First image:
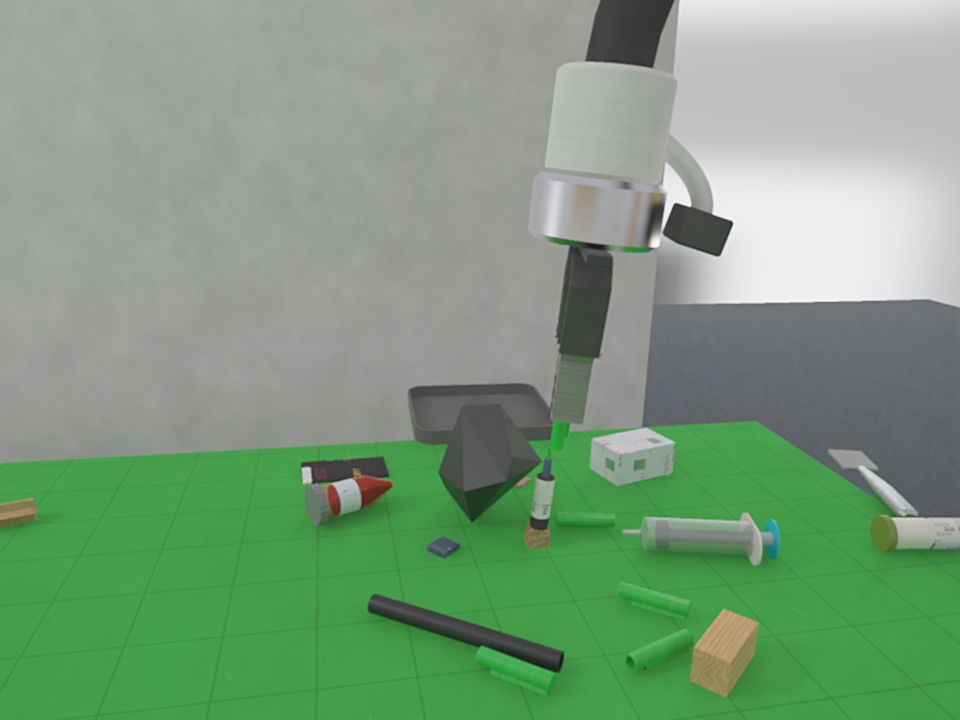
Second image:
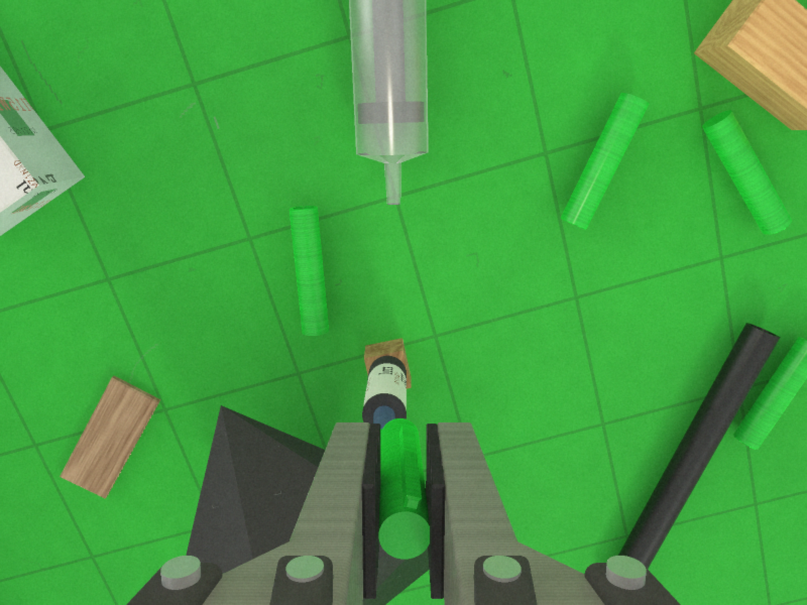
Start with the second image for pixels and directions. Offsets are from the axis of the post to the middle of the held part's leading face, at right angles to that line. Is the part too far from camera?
No
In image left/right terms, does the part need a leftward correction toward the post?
Yes
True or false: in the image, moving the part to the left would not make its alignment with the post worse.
True
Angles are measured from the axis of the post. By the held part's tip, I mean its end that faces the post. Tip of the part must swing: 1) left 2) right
2
